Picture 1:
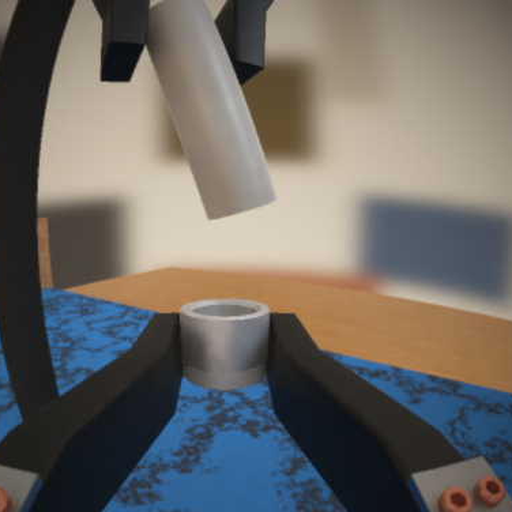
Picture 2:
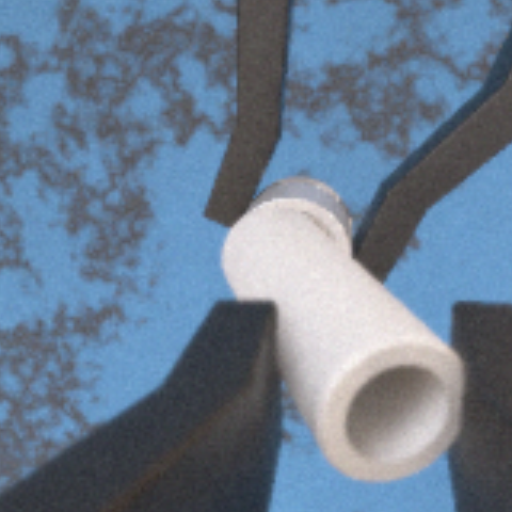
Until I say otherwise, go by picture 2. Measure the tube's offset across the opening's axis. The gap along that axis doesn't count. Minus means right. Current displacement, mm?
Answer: 4.0 mm

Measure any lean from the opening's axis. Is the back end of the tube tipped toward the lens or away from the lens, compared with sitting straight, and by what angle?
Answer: Toward the lens, 7°

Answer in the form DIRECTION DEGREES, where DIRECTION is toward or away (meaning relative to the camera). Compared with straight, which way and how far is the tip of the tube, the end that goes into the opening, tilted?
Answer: away 7

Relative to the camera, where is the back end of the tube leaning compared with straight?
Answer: Toward the camera

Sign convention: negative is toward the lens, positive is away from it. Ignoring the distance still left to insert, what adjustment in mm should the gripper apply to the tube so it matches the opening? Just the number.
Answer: 10.9

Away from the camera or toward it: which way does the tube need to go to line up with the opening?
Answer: away

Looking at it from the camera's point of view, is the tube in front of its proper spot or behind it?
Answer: front

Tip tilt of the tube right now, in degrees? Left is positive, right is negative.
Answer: +19°
